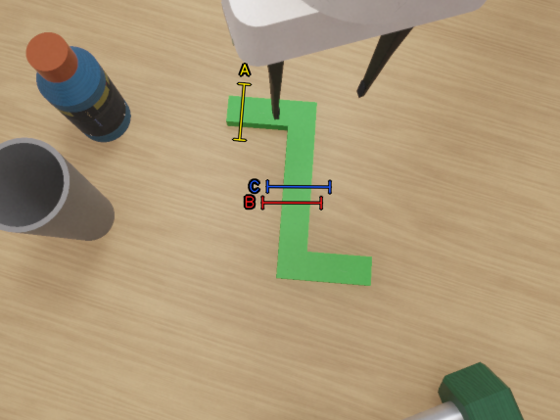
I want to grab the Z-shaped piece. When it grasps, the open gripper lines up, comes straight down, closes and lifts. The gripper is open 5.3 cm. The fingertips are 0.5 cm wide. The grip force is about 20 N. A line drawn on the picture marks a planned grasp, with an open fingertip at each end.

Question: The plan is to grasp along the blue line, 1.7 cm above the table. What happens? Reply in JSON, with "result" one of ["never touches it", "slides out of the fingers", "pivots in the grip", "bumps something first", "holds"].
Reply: {"result": "never touches it"}
